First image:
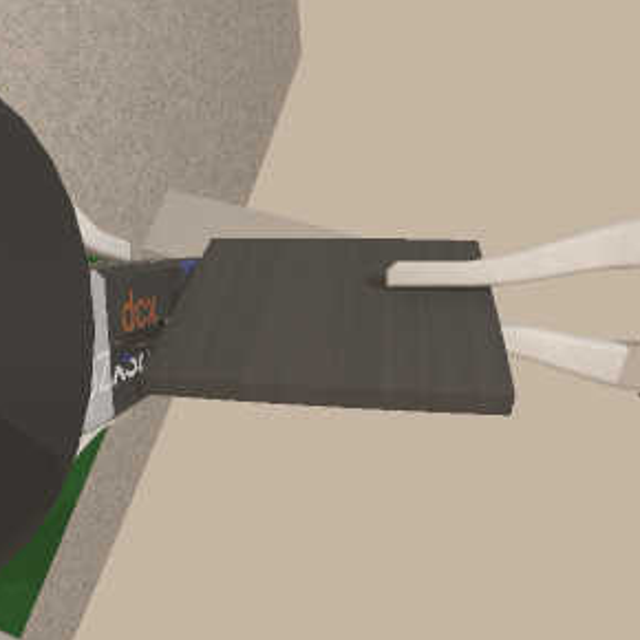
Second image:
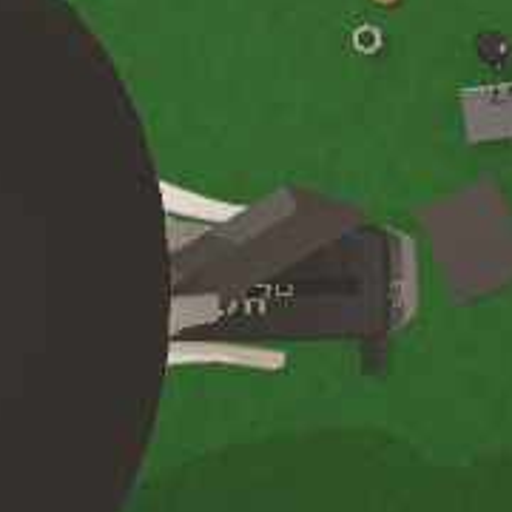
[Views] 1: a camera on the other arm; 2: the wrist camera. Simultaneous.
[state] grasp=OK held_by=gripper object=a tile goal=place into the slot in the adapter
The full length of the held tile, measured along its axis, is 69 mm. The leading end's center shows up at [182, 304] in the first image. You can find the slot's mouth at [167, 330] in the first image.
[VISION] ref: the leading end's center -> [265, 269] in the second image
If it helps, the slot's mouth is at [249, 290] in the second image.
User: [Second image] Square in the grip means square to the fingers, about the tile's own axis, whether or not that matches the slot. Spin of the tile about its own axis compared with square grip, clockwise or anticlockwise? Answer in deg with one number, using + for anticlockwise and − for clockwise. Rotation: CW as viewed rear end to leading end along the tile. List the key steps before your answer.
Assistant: Across its leading end, its midline runs from [260, 261] to [270, 277]
Square in the fingers, that would run from [265, 259] to [265, 278]
So it's rolled about 27° anticlockwise
Final answer: +27

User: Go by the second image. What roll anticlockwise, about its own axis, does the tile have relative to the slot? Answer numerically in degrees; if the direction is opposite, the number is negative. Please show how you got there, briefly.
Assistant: Across its leading end, its midline runs from [260, 261] to [270, 277]
Matched to the slot, that would run from [265, 259] to [265, 278]
So it's rolled about 27° anticlockwise
Final answer: +27

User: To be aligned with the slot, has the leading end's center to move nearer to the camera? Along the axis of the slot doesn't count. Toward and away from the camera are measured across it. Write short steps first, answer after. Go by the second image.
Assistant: The second image: leading end at [265, 269], slot at [249, 290]
The first image: leading end at [182, 304], slot at [167, 330]
Let g be the gap along the axis, d the offset away from the second image's camera, and s the offset downward in the second image
s ≈ -4.8 mm
In the second image it looks -4.4 mm out along the axis: 0.31 g + 0.95 d + 0.04 s = -4.4
In the first image it looks 3.3 mm out along the axis: 0.93 g - 0.35 d + 0.07 s = 3.3
Solving: g = 2.0 mm, d = -5.1 mm
Final answer: no

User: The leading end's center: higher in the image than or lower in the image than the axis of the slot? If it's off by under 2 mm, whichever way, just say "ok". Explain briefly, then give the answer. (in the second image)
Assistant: Leading end at [265, 269], slot at [249, 290]
Gap along the axis ≈ 2.0 mm
Pushed straight in, it lands at [267, 269]
Its miss has a component of 19.5 px toward the top of the picture
Scale that way ≈ 4.03 px/mm
Offset = 19.5 / 4.03 = 4.8 mm
Final answer: higher

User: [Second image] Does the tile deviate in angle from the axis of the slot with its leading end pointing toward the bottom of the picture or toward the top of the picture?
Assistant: up

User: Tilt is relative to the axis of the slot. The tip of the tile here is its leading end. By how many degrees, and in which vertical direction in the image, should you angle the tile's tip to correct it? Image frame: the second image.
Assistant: 2° down
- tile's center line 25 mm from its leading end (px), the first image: [292, 307]
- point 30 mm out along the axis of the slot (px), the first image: [303, 330]
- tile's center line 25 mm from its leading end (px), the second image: [232, 274]
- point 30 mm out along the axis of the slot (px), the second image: [206, 295]
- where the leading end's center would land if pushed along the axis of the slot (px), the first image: [173, 304]

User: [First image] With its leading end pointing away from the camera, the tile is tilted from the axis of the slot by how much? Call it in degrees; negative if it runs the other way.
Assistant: 0
